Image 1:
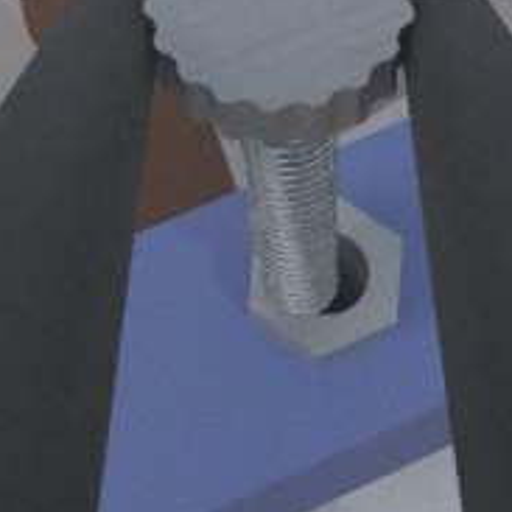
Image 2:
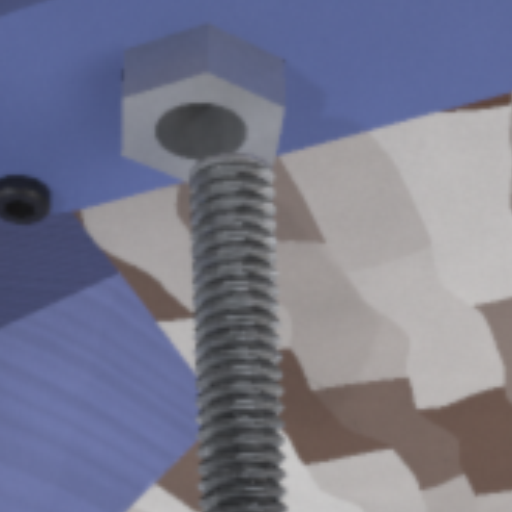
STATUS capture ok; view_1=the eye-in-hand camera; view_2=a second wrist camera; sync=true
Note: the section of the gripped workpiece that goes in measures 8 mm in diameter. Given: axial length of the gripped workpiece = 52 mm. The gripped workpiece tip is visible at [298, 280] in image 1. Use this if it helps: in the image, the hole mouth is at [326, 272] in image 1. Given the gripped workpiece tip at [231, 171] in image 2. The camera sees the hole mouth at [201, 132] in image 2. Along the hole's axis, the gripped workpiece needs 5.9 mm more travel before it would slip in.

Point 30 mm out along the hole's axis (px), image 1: [335, 177]
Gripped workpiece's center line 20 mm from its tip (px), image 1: [292, 189]
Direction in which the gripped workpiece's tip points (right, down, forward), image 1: [0.04, 0.53, 0.85]
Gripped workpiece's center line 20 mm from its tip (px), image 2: [238, 384]
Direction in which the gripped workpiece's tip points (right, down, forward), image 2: [-0.03, -0.99, 0.14]
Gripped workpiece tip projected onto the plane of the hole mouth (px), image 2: [231, 116]
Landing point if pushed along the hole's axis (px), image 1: [297, 296]

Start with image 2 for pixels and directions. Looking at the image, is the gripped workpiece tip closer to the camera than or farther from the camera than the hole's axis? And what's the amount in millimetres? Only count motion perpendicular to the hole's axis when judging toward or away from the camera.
2 mm closer

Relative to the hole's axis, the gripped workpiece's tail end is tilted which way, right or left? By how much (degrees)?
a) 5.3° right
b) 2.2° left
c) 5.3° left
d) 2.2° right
d

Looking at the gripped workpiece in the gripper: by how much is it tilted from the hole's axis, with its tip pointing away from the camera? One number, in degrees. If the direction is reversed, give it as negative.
-7.9

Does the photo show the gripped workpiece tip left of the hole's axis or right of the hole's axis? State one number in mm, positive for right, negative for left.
3

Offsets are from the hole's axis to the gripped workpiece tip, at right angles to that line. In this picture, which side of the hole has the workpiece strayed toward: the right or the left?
It has strayed toward the right.

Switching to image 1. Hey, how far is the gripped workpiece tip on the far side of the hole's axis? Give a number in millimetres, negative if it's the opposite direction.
-3

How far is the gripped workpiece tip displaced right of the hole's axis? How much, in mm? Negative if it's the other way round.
-3

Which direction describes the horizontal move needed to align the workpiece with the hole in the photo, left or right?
Right
